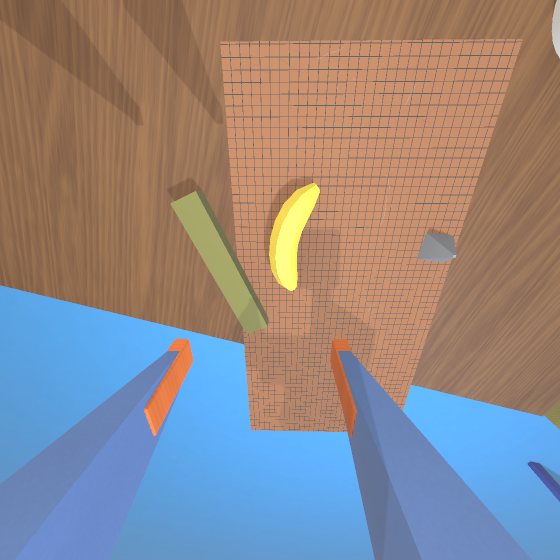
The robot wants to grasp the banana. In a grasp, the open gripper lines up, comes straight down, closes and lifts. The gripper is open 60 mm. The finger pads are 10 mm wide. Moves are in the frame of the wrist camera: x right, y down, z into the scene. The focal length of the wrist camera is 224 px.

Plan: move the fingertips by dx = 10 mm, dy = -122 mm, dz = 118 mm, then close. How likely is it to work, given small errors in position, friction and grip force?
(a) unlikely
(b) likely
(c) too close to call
a

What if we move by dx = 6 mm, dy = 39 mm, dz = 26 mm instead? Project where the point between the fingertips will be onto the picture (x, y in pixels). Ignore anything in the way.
(275, 406)

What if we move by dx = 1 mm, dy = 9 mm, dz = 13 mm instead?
(266, 359)

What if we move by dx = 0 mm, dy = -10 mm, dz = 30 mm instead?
(265, 316)

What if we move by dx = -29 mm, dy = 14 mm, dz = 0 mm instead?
(193, 381)

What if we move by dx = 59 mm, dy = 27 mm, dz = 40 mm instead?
(363, 374)

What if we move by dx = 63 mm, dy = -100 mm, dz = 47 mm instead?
(365, 171)

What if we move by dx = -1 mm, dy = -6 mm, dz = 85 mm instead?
(268, 310)

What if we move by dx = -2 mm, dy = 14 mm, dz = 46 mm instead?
(264, 348)
